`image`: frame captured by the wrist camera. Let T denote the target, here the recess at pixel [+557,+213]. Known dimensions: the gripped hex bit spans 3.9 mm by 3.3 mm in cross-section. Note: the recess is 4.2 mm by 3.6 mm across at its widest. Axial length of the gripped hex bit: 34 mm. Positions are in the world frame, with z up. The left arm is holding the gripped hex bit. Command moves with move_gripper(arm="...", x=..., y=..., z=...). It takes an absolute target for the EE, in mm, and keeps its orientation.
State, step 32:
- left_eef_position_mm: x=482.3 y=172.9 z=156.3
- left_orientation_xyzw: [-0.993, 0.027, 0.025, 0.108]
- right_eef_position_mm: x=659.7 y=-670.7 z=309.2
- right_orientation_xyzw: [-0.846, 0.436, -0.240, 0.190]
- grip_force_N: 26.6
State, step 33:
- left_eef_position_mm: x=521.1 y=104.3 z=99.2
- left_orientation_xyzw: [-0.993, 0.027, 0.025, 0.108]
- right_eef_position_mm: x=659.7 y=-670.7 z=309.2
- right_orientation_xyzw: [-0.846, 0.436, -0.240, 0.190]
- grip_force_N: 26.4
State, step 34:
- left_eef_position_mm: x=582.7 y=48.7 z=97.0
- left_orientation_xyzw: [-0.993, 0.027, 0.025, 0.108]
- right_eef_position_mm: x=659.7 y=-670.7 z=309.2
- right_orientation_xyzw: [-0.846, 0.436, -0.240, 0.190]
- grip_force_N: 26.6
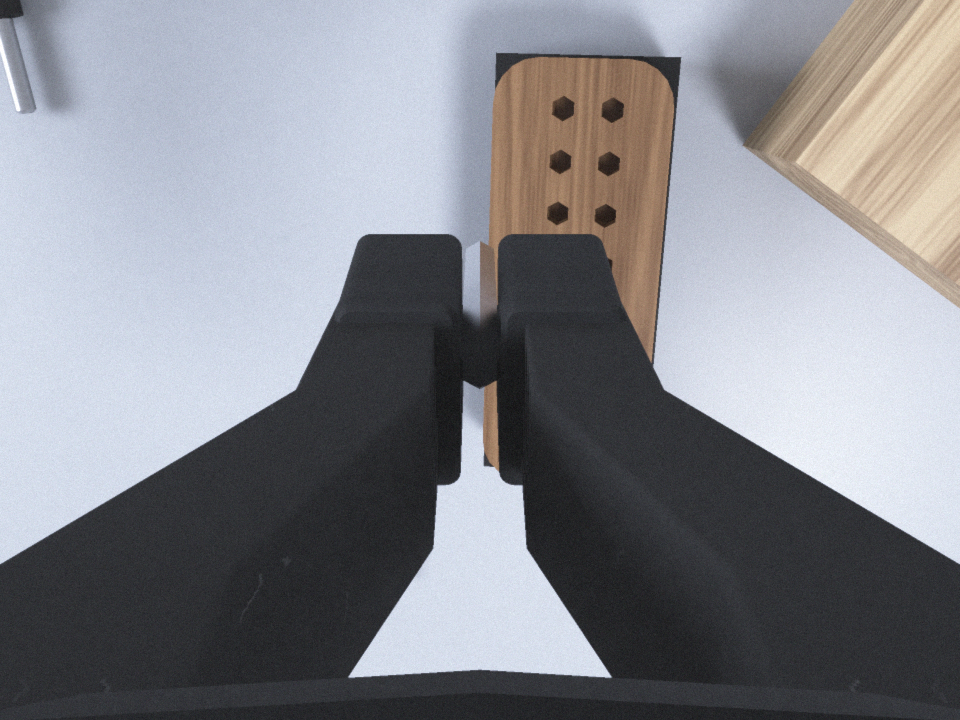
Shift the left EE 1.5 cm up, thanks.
move_gripper(arm="left", x=582.7, y=48.7, z=112.0)
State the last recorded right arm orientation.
[-0.846, 0.436, -0.240, 0.190]
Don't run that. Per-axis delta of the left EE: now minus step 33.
x=61.6 y=-55.6 z=-2.2
